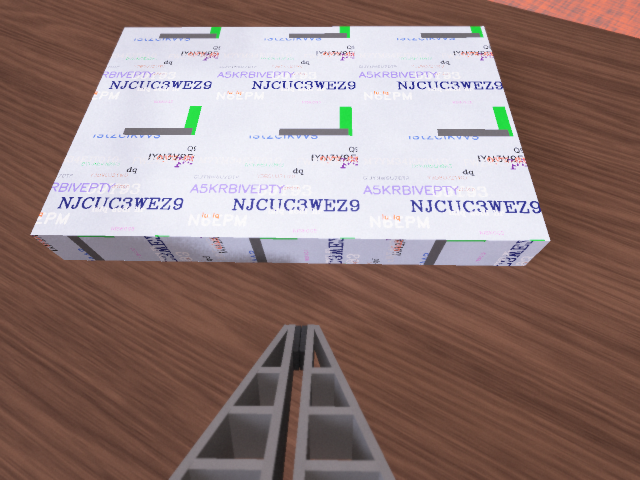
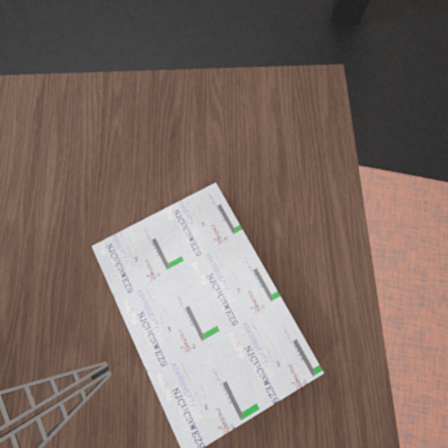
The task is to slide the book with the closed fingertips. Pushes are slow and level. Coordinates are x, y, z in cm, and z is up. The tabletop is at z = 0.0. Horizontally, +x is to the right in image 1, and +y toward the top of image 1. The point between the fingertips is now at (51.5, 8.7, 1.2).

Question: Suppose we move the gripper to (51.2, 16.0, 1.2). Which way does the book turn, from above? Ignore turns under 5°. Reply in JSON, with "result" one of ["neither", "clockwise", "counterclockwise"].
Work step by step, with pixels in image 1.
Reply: The push goes from (301, 334) to (298, 183).
In image 1, it goes mostly up.
The center of mass is at (296, 130).
The push's line passes through the center of mass.
Pushing up, through the center of mass, slides it with almost no turn.
Answer: {"result": "neither"}
